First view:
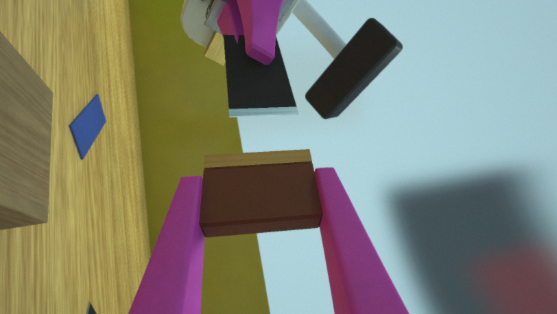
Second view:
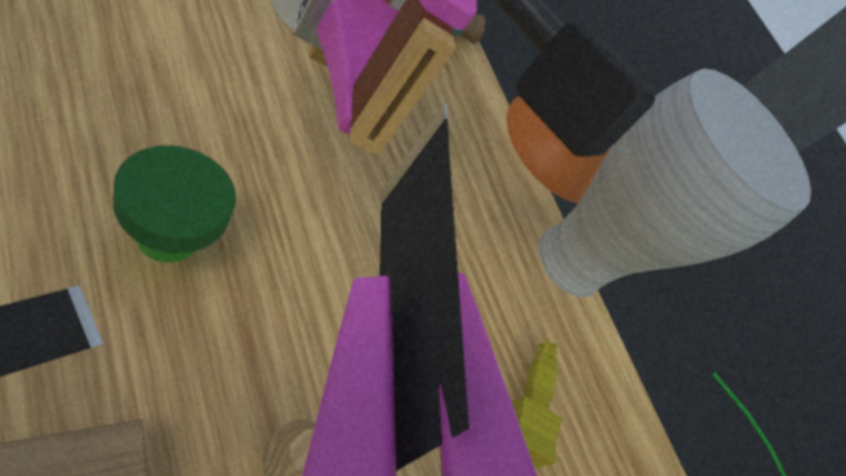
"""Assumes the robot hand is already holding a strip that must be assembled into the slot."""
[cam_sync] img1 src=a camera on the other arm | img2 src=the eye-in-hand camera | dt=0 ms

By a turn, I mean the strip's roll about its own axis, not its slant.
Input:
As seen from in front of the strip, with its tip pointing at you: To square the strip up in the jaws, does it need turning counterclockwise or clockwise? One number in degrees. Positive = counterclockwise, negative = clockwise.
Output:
-30

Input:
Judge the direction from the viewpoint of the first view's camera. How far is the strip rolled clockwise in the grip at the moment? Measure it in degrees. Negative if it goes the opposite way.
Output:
-30
